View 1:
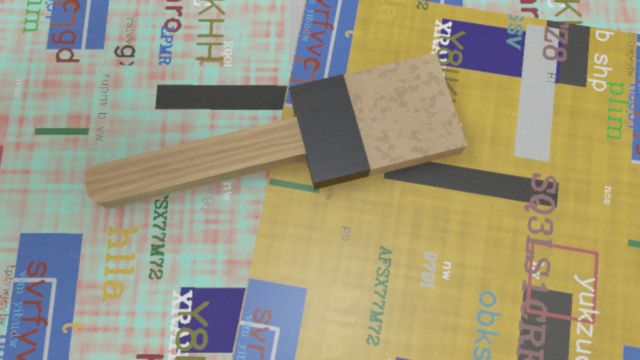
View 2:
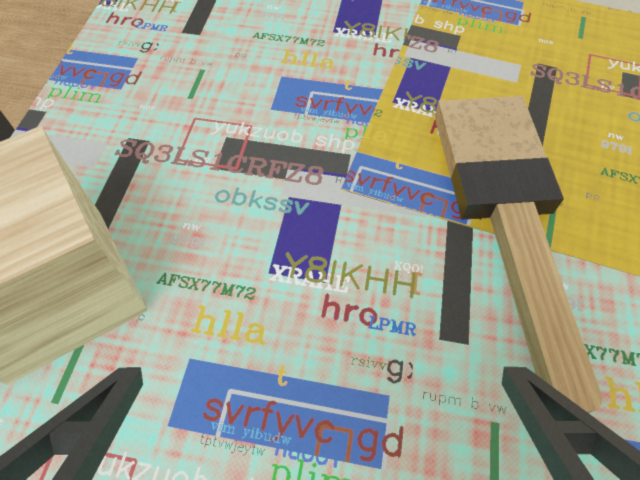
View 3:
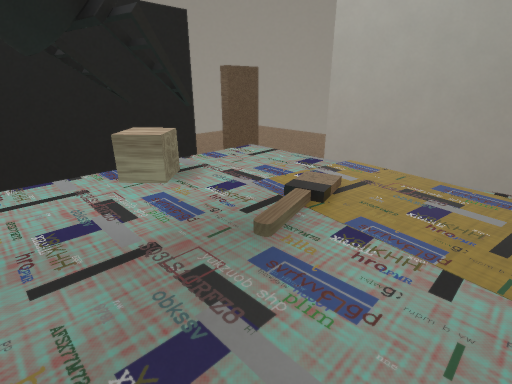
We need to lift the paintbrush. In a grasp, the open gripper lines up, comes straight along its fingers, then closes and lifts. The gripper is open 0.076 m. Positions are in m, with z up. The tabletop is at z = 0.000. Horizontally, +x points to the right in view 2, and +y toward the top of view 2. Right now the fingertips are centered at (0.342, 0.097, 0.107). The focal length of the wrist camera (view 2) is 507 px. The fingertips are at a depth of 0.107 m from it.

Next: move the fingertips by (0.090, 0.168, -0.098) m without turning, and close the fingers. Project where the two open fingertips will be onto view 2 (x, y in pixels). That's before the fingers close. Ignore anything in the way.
(415, 119) and (555, 119)

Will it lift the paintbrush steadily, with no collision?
Yes.
